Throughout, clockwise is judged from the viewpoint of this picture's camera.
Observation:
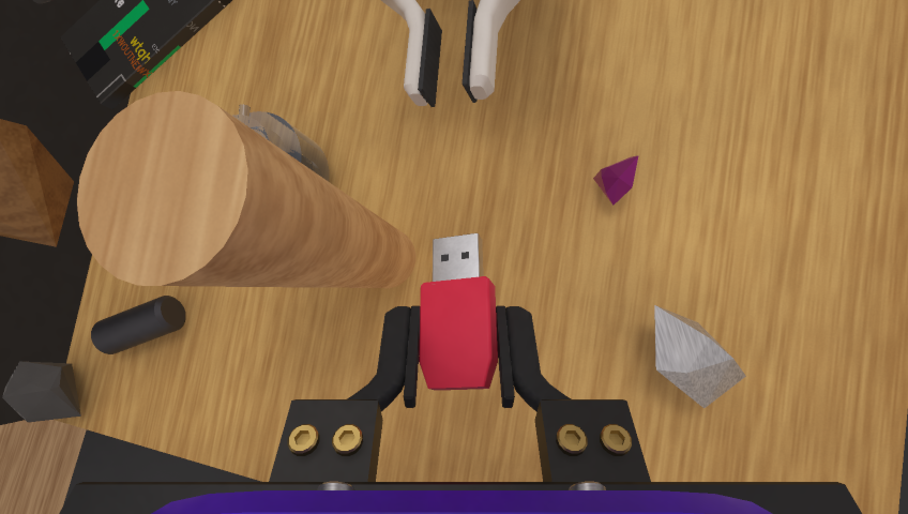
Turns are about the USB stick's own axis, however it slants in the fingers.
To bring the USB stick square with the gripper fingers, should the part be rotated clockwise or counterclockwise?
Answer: clockwise
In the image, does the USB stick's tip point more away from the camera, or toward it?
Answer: away
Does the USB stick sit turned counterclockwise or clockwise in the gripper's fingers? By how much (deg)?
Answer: 18° counterclockwise
